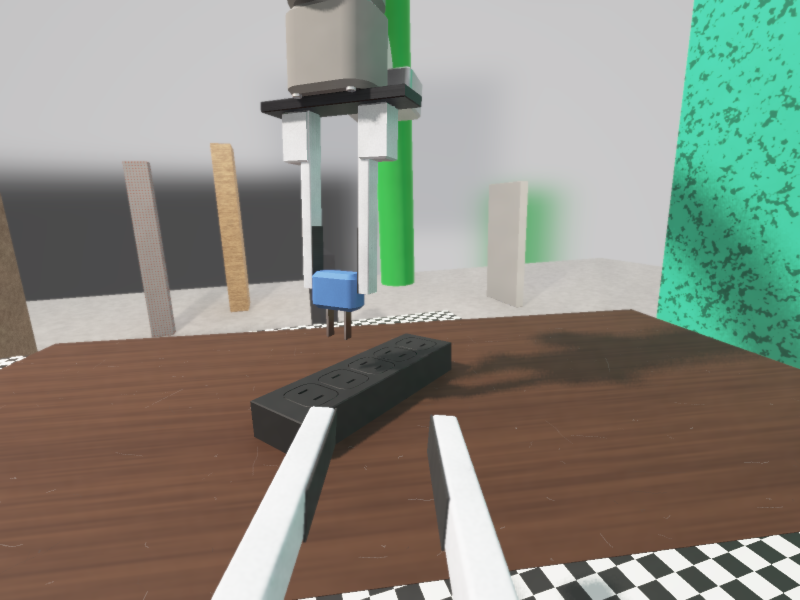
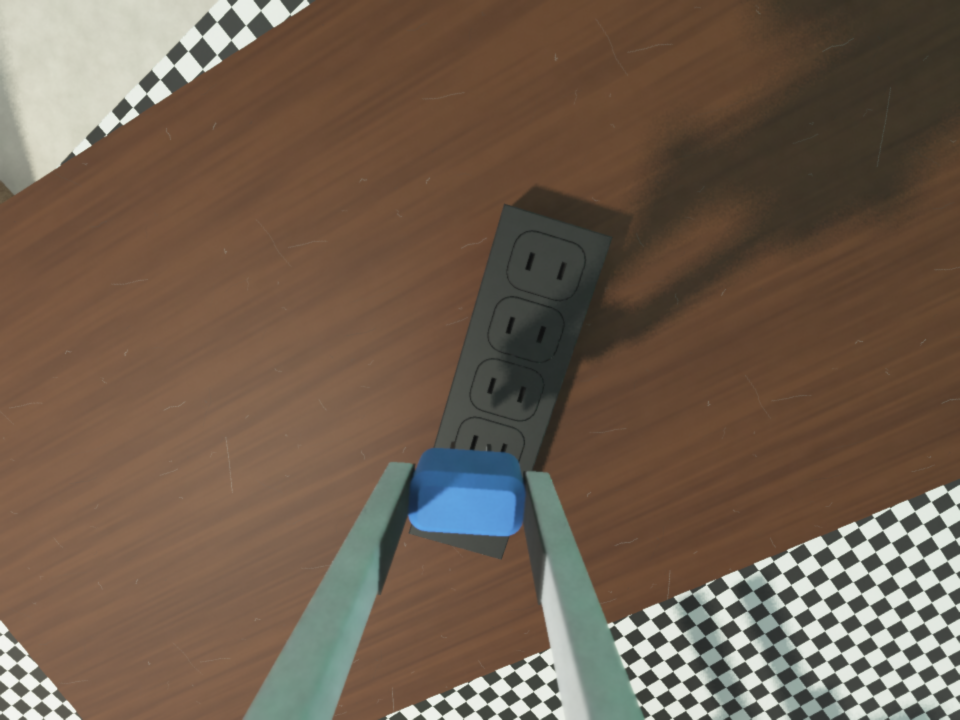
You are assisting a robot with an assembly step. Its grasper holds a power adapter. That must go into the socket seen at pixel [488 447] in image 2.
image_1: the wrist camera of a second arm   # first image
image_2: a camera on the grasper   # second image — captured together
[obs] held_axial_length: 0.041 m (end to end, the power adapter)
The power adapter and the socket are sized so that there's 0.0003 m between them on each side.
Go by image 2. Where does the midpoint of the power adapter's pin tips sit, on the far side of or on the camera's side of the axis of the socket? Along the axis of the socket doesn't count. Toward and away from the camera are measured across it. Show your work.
Image 2: tip at (470, 450), socket at (488, 447)
Image 1: tip at (339, 337), socket at (343, 378)
Let g be the gap along the axis, d the offset away from image 2's camera, and s the offset to the right in image 2
s ≈ -6.8 mm
In image 2 it looks 1.6 mm out along the axis: 0.39 g + 0.92 d + 0.05 s = 1.6
In image 1 it looks 25.2 mm out along the axis: 0.92 g - 0.33 d - 0.22 s = 25.2
Solving: g = 23.0 mm, d = -7.7 mm
=> Camera's side
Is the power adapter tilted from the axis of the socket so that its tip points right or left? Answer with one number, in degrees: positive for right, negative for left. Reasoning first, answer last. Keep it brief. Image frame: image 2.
Tip at (470, 450)
30 mm back along its center line: (467, 489)
If it were straight, that would be at (464, 494)
The difference has a component of 3.0 px right
At about 3.51 px/mm, that's 3.0 / 3.51 = 0.9 mm
Its back end leans asin(0.9 / 30) = 2° that way, so its tip points left
=> -2
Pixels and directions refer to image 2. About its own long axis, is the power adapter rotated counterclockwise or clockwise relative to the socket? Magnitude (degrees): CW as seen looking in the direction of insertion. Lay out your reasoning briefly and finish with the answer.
Across its tip, its midline runs from (450, 449) to (490, 452)
Matched to the socket, that would run from (451, 445) to (489, 456)
So it's rolled about 12° counterclockwise
=> Counterclockwise, 12 deg
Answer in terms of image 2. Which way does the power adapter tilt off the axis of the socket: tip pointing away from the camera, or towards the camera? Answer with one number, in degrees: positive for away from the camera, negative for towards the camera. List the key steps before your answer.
If it were straight, the power adapter would be seen about 24° from end-on
It's seen about 21° from end-on
Its back end leans 24 - 21 = 3° towards the camera, so its tip points away from the camera
=> +3
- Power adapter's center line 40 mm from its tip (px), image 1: (338, 273)
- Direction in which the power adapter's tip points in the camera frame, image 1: [-0.02, 0.98, 0.20]
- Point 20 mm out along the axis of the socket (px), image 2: (487, 468)
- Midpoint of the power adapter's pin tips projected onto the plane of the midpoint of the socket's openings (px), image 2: (474, 428)
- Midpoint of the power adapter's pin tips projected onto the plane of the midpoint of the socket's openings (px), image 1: (341, 372)
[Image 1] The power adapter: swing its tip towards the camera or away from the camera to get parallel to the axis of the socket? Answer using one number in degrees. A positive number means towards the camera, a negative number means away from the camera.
-1
